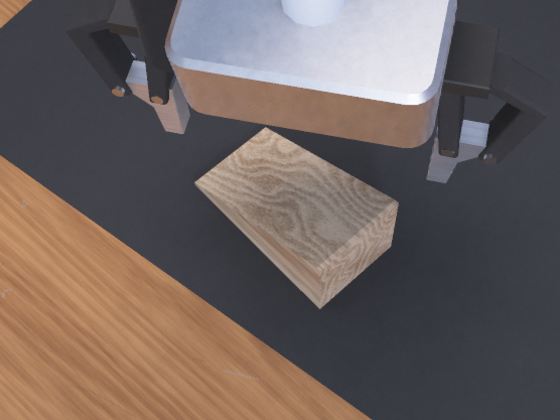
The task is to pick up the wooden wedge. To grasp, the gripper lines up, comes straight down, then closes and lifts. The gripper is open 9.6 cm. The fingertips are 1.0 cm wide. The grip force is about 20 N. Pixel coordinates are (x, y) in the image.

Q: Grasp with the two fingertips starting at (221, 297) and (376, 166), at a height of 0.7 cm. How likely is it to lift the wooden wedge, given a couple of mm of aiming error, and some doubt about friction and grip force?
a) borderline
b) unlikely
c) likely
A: c
